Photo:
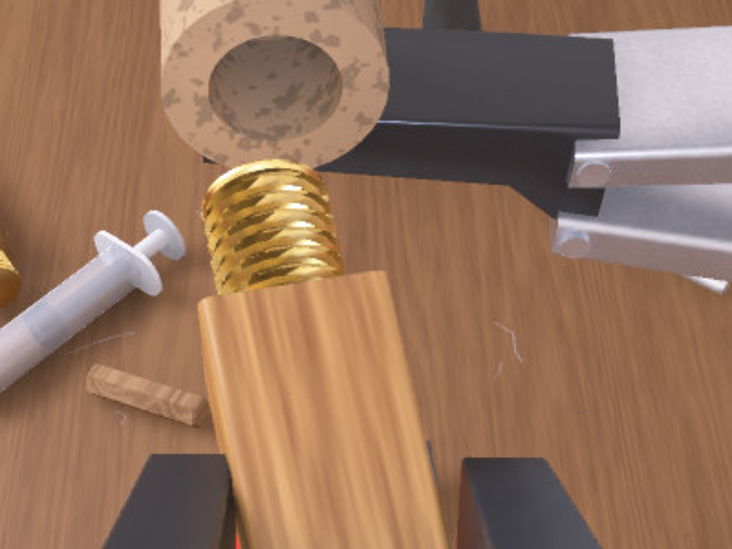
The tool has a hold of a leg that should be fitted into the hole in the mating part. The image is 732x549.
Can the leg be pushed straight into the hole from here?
No. Swing the leg's back end 8 degrees left and 9 degrees to the near side, pivoting on its tip. Shift the leg 2.4 mm right and 4.1 mm to the near side. Then guide it straight in.

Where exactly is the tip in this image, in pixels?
(262, 196)

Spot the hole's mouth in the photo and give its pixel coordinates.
(275, 90)

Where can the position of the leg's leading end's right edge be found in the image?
(320, 186)

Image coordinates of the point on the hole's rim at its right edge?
(342, 86)

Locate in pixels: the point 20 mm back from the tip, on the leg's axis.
(293, 336)

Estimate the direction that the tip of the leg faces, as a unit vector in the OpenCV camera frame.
[-0.19, -0.92, 0.34]

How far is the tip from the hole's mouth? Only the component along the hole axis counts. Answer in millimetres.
13.9 mm

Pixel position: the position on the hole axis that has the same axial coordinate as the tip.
(280, 171)

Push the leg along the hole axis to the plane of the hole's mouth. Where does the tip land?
(258, 116)

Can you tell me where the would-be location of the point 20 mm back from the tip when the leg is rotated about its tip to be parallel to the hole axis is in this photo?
(270, 323)
